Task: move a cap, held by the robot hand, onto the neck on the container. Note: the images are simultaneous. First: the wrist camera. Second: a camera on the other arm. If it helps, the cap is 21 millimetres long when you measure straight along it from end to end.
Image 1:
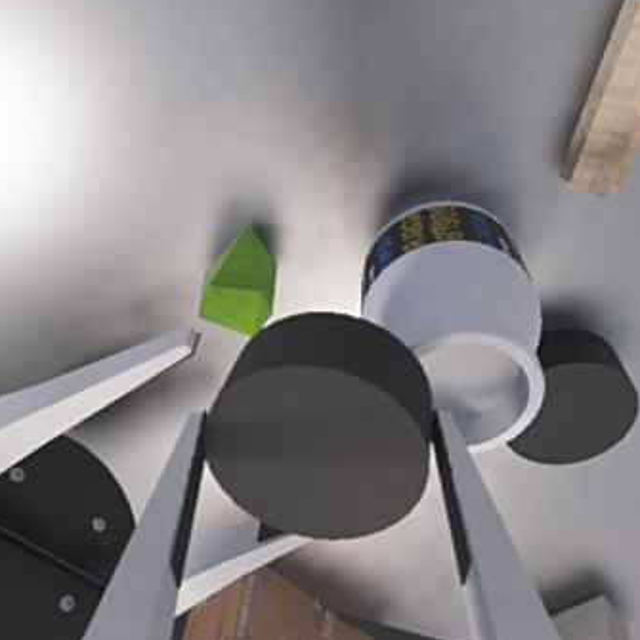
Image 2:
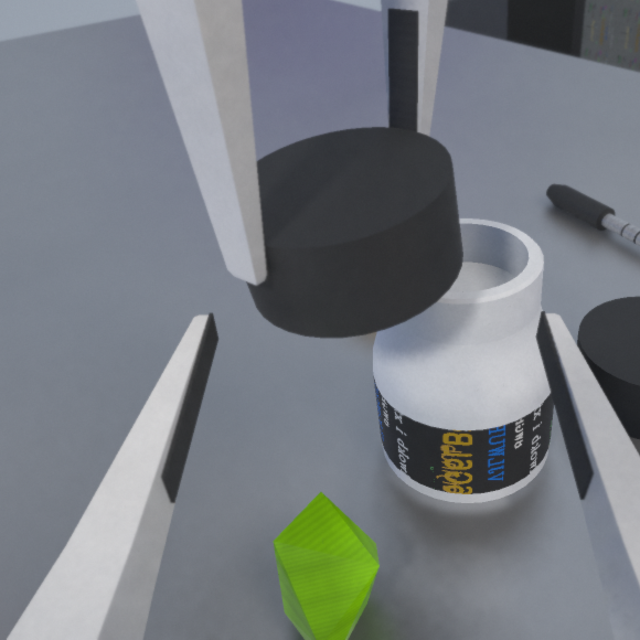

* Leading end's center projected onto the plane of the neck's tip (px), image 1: [333, 369]
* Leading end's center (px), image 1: [330, 401]
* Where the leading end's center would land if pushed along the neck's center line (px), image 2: [362, 312]
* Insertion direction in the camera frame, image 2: [0.08, 0.81, 0.58]
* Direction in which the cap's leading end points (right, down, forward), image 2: [0.17, 0.76, 0.63]
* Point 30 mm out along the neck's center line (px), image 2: [460, 141]
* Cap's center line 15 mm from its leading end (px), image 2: [341, 206]
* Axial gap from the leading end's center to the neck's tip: 12.3 mm
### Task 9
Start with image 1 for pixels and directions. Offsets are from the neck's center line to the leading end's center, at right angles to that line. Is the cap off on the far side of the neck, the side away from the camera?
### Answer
No
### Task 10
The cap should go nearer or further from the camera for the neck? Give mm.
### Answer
Further, 11.3 mm.
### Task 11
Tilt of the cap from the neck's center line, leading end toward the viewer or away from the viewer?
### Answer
Away
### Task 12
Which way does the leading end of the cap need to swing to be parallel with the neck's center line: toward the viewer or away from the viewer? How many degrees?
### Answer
3 degrees toward
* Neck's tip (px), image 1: [461, 399]
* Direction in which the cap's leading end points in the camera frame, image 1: [0.16, -0.59, 0.79]
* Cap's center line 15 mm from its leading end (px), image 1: [318, 442]
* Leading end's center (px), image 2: [356, 266]
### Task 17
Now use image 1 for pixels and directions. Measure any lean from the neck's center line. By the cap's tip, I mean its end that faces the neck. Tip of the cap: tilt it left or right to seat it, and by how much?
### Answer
Left by 6°
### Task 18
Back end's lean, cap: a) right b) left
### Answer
b
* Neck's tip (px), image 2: [462, 255]
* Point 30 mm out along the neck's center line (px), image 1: [477, 486]
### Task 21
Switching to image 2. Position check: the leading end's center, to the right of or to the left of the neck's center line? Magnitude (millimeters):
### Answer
24.7 mm left
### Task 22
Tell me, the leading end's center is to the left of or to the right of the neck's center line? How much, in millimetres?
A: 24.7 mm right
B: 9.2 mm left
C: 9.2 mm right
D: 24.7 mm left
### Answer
D
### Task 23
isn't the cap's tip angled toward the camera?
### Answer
no
